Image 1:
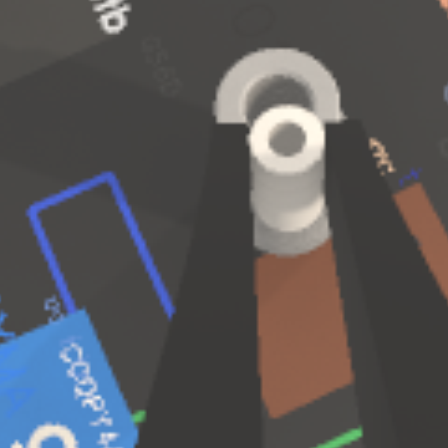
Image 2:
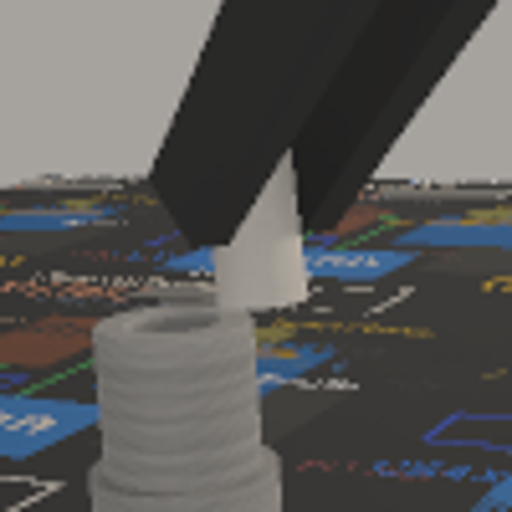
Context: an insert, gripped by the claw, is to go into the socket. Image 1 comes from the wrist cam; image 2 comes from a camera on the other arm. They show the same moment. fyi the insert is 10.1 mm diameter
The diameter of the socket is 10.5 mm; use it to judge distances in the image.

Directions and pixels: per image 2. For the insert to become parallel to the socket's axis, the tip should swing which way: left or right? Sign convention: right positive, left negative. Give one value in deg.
-3
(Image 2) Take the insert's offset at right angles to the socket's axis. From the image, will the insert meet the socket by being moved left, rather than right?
Yes
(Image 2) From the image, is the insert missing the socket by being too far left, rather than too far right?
No
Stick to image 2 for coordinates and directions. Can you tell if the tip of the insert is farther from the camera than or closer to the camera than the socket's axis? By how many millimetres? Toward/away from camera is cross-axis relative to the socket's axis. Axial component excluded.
Closer, 13 mm
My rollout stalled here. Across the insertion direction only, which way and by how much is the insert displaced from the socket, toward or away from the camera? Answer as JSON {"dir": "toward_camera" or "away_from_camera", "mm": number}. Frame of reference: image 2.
{"dir": "toward_camera", "mm": 13}
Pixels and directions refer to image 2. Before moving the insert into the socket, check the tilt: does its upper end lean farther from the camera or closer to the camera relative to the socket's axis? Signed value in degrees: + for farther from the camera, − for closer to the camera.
6
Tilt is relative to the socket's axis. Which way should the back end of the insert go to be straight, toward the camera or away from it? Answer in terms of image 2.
Toward the camera, by 6°.
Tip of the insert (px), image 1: (288, 199)
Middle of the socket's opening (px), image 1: (277, 104)
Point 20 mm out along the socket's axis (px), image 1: (272, 55)
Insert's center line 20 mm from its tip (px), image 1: (287, 143)
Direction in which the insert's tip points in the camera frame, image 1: [0.03, 0.50, 0.87]
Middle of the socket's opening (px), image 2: (172, 321)
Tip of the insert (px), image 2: (263, 303)
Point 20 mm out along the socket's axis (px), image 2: (160, 158)
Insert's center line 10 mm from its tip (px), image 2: (253, 215)
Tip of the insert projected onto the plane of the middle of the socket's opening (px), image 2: (266, 340)
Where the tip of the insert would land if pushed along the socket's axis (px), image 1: (289, 207)
